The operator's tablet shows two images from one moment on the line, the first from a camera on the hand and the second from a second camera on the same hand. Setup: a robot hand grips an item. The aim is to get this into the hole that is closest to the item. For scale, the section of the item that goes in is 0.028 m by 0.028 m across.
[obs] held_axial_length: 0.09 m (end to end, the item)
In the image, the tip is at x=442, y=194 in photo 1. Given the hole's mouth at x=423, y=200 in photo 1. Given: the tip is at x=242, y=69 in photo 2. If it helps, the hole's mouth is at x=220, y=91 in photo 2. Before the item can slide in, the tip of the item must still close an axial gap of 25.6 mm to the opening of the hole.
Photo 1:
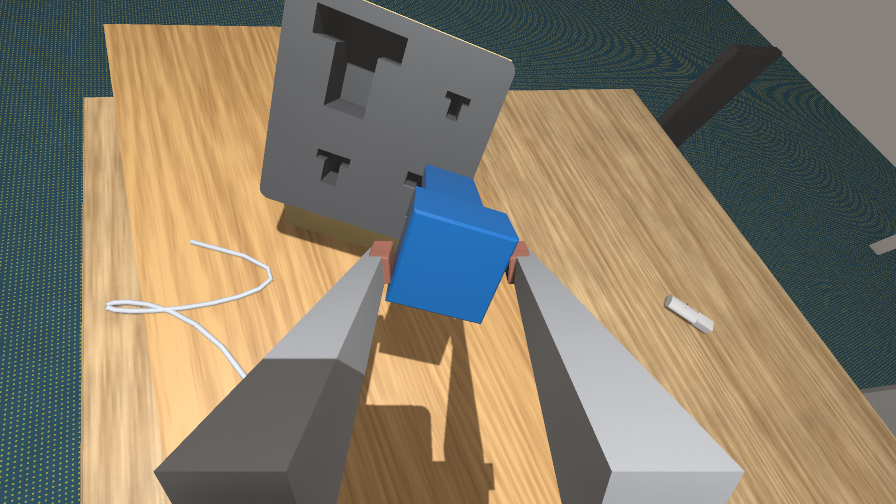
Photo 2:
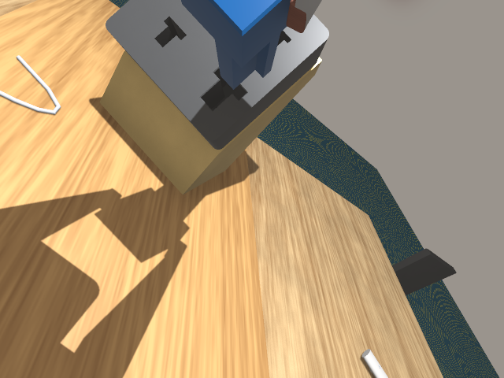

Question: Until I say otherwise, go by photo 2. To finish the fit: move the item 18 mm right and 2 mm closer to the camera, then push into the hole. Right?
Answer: No. That move goes the wrong way. Swing the item's tail end 3° left, pivoting on its tip. Move the item 18 mm left and 2 mm closer to the camera. Then push it straight in.
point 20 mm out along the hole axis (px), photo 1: x=421, y=211
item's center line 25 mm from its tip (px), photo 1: x=443, y=209
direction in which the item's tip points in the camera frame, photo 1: [-0.05, -0.45, 0.89]
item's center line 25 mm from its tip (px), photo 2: x=242, y=50
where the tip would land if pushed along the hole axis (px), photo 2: x=243, y=84
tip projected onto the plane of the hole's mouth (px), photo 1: x=443, y=180

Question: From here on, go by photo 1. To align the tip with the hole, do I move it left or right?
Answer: left
